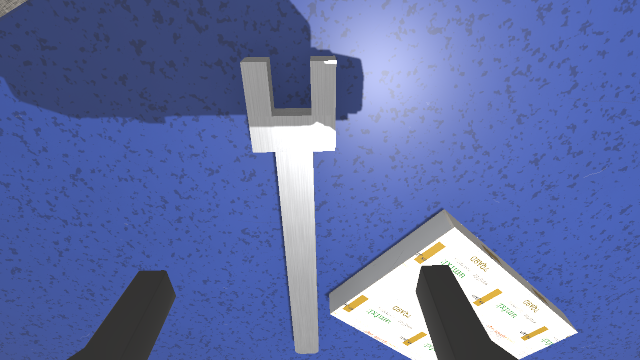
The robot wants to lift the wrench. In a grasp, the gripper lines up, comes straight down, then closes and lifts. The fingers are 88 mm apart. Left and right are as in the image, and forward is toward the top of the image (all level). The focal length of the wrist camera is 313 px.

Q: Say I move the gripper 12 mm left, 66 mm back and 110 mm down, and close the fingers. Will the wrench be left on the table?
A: No

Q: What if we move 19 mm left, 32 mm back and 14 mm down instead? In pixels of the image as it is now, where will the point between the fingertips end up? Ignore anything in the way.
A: (258, 305)

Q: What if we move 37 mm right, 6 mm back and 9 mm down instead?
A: (389, 273)

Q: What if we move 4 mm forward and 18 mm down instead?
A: (297, 238)

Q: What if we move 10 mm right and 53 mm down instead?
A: (320, 196)

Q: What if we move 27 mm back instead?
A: (297, 327)

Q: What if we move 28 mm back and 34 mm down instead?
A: (301, 264)

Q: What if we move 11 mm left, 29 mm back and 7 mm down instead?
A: (272, 316)

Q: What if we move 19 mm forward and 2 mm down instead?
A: (292, 236)
